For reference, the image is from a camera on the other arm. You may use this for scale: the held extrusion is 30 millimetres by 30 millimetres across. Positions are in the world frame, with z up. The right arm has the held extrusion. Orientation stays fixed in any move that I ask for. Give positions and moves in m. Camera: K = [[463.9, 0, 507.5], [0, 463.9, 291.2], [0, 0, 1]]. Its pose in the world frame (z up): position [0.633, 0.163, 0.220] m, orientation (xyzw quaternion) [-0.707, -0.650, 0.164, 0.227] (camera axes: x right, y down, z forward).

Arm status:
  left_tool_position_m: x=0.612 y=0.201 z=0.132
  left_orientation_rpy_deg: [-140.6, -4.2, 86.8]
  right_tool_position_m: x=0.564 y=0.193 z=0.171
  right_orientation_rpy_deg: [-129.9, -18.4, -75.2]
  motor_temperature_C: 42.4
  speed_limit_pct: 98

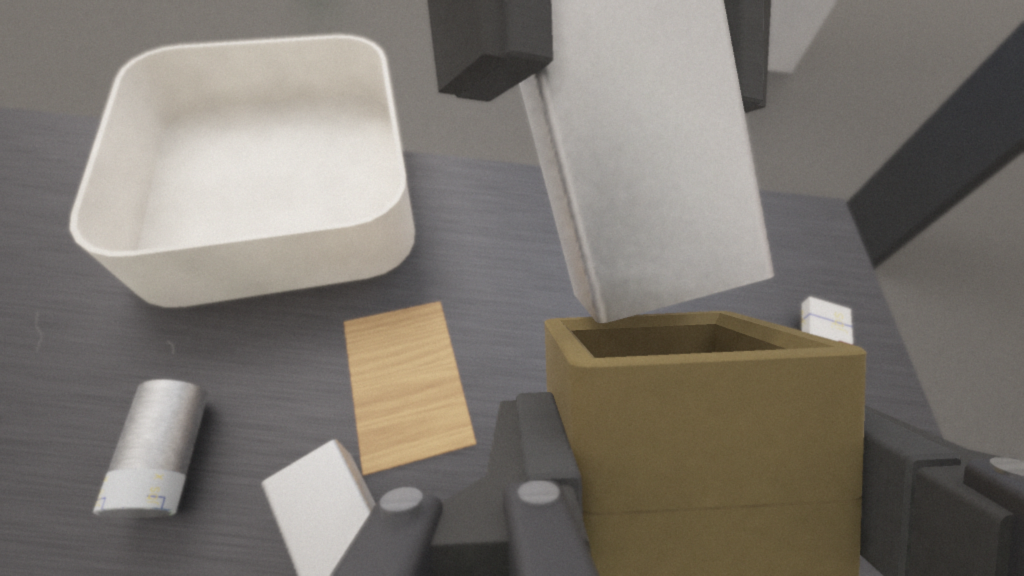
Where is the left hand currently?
x=0.612 y=0.201 z=0.132
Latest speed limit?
98%
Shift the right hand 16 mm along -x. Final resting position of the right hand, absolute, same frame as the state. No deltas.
x=0.548 y=0.193 z=0.171
